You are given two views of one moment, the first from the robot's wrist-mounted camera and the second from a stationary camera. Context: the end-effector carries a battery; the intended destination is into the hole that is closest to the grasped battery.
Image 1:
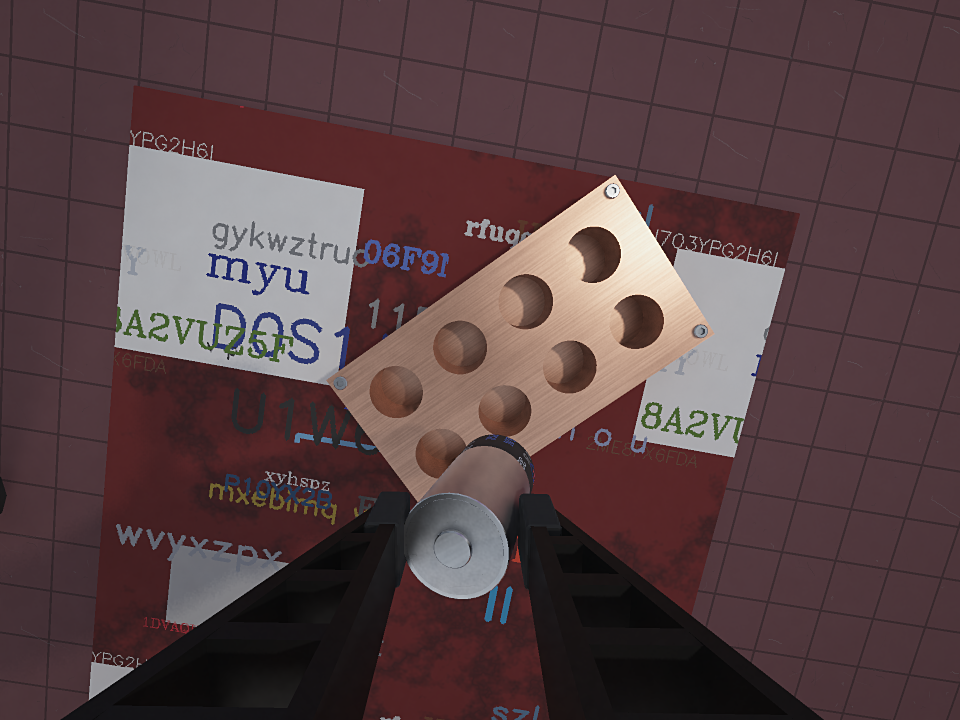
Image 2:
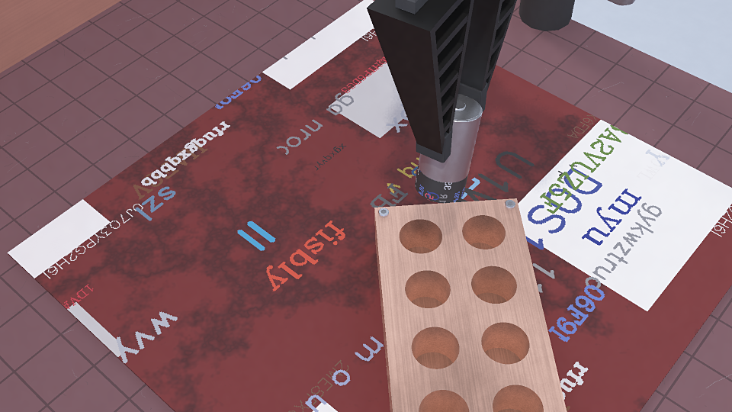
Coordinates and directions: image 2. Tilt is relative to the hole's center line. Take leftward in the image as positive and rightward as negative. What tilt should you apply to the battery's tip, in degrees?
-6°
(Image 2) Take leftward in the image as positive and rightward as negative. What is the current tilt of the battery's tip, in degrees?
6°
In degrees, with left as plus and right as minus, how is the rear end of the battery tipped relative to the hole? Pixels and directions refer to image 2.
-6°
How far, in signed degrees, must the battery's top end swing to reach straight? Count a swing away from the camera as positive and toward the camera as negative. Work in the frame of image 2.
-12°
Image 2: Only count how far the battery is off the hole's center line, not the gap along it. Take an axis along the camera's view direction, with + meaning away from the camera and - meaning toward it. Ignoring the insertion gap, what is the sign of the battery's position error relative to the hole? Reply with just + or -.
+
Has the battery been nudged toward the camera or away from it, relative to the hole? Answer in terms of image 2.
Away from it
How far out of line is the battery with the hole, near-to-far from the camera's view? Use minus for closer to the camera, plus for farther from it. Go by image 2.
+7 mm
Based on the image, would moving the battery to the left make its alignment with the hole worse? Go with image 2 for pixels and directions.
No
